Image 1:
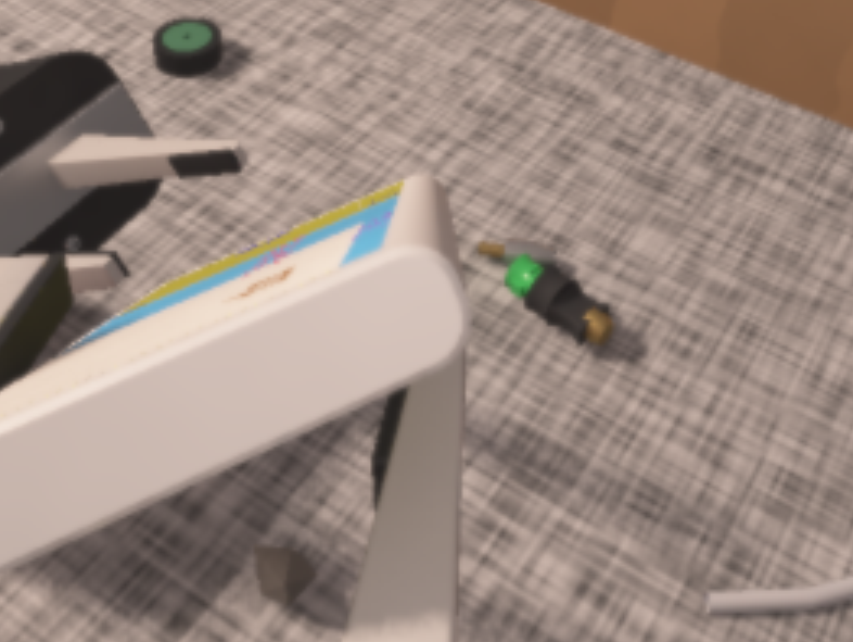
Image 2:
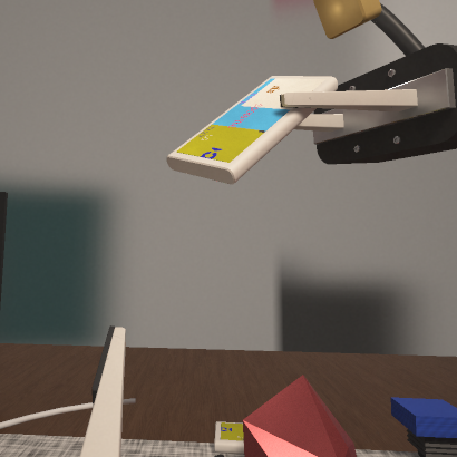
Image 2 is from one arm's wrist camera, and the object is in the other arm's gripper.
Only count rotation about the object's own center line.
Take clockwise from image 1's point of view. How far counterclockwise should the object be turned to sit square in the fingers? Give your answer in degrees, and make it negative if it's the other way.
-26.2
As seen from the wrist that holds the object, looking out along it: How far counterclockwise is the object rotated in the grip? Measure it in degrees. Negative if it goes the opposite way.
26.2
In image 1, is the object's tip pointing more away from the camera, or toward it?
Away
